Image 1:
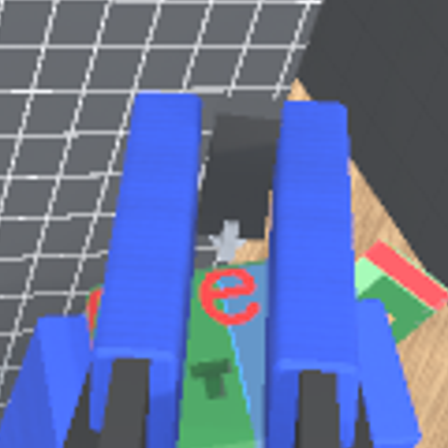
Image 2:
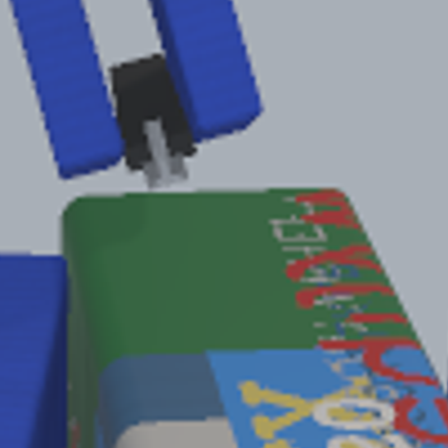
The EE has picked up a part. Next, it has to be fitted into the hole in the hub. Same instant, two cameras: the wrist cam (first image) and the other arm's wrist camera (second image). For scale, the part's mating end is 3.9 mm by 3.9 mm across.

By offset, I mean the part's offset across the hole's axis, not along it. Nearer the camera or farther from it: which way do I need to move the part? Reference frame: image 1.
Nearer the camera.
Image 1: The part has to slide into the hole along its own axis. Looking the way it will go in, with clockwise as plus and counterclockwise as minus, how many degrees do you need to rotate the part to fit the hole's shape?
-16°
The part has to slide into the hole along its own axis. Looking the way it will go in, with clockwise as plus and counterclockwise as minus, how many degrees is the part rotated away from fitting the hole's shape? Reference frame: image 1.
+16°
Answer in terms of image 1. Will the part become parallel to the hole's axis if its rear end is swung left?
Yes
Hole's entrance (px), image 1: (213, 379)
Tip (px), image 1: (226, 251)
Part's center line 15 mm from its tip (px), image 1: (239, 169)
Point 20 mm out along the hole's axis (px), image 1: (222, 291)
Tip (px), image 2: (165, 173)
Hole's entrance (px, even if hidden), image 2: (205, 285)
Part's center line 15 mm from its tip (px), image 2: (148, 109)
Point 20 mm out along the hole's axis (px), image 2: (170, 181)
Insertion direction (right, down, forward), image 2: [0.13, 0.42, -0.90]
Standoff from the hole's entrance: 25 mm
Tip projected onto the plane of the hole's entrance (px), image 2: (209, 302)
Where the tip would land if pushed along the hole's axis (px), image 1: (214, 365)
